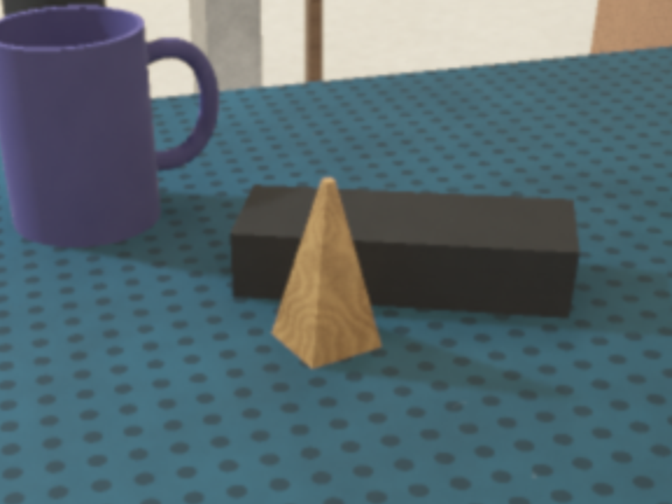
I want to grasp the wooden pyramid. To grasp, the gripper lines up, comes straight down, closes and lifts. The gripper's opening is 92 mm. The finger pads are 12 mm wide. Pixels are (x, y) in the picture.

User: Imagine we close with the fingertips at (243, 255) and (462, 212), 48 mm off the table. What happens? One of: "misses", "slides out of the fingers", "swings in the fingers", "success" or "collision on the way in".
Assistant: success
